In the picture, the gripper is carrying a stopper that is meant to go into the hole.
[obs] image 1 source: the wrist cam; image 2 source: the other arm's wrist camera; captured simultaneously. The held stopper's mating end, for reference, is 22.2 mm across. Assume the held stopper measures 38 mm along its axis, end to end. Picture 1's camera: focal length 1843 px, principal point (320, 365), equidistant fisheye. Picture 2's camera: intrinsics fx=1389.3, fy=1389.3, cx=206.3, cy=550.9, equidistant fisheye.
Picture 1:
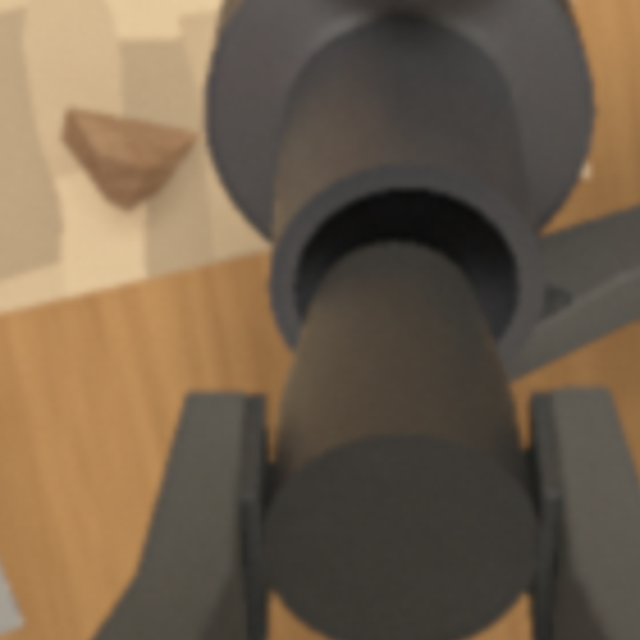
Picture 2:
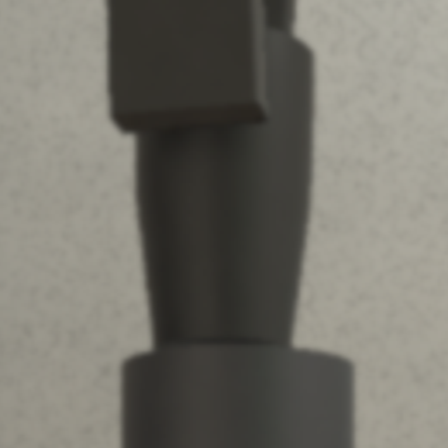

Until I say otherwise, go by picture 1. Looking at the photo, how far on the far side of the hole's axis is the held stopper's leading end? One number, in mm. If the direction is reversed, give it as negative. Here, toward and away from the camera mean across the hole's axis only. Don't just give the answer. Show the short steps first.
Picture 1: leading end at (394, 317), hole at (406, 288)
Picture 2: leading end at (222, 350), hole at (237, 365)
Let g be the gap along the axis, d the offset away from picture 1's camera, and s the offset to the right in picture 1
s ≈ -1.4 mm
In picture 1 it looks 2.9 mm out along the axis: 0.49 g + 0.87 d + 0.01 s = 2.9
In picture 2 it looks 1.8 mm out along the axis: 0.98 g - 0.02 d + 0.17 s = 1.8
Solving: g = 2.1 mm, d = 2.2 mm
Answer: 2.2

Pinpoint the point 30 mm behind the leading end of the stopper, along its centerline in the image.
(399, 490)

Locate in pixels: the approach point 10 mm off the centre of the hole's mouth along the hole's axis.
(408, 339)

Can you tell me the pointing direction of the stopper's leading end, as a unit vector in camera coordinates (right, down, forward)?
[0.02, -0.53, 0.85]

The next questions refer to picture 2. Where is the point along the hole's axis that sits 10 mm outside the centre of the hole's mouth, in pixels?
(238, 285)

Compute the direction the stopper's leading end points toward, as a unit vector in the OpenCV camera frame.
[-0.01, 1.00, -0.04]

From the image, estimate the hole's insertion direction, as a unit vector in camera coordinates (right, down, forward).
[-0.01, 1.00, -0.04]

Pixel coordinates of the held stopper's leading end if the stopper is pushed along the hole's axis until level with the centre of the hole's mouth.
(222, 367)

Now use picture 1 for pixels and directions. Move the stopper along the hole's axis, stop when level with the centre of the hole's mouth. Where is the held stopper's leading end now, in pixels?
(394, 307)
